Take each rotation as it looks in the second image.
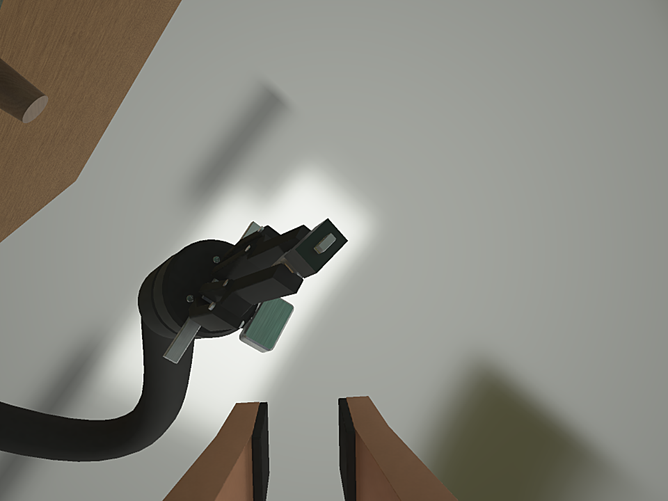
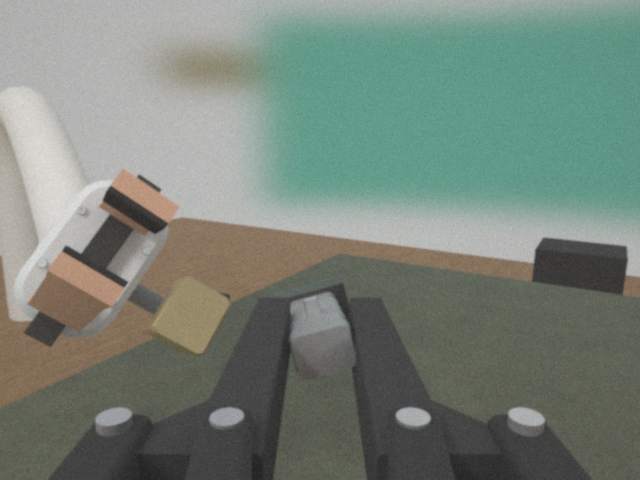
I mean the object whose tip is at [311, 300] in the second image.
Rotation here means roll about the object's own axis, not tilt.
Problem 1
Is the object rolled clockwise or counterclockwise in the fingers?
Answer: Counterclockwise
